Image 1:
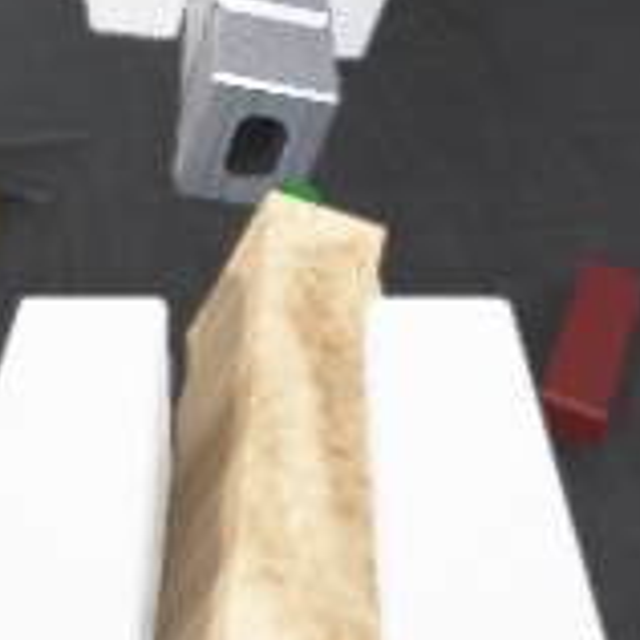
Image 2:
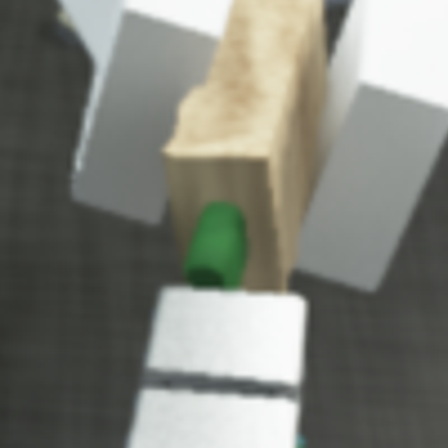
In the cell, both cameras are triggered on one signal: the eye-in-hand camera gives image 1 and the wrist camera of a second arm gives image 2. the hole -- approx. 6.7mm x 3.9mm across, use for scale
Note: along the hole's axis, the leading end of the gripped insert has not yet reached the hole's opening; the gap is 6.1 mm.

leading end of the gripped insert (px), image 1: (289, 206)
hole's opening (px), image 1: (255, 148)
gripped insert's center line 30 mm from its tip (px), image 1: (257, 603)
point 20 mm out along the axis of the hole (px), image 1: (257, 367)
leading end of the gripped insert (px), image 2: (206, 294)
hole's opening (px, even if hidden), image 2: (230, 359)
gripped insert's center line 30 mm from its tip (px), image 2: (271, 82)
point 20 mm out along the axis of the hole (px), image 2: (253, 195)
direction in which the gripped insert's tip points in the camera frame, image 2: [-0.21, 0.52, -0.83]
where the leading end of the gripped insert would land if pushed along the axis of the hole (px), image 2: (197, 349)
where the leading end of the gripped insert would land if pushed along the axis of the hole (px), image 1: (287, 148)
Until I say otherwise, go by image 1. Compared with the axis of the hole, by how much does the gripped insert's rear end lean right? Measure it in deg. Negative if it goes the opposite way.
-5
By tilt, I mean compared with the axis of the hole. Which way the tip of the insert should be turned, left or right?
It should be turned to the left.
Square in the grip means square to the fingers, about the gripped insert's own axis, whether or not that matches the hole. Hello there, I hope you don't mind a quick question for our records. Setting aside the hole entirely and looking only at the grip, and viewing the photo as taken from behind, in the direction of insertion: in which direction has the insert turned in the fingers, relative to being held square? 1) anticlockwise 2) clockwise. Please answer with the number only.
2
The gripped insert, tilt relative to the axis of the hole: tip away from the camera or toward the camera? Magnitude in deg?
away, 3 degrees
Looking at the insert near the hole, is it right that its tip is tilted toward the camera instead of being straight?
No
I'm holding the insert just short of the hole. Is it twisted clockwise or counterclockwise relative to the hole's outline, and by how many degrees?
Clockwise, 7 degrees.
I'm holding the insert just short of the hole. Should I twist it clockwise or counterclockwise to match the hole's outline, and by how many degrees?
Counterclockwise, 7 degrees.
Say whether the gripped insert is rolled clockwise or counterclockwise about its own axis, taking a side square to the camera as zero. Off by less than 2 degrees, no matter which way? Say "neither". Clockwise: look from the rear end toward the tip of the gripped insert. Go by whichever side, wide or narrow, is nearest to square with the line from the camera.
clockwise
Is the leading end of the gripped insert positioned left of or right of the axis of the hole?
right
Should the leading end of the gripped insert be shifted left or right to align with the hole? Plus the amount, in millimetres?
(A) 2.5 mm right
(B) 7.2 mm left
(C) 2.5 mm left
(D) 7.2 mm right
C
